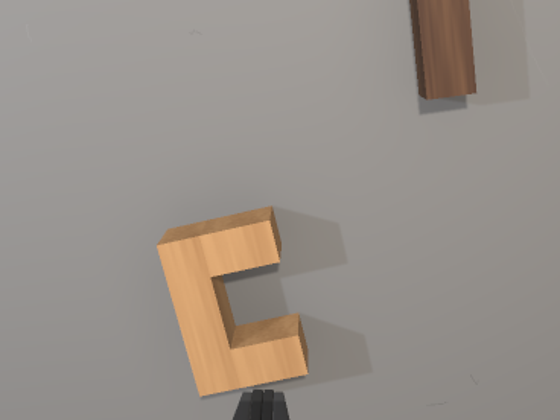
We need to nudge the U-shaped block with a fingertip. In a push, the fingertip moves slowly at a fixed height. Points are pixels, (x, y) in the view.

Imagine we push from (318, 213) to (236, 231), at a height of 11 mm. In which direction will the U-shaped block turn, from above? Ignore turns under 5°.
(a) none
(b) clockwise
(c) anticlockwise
c
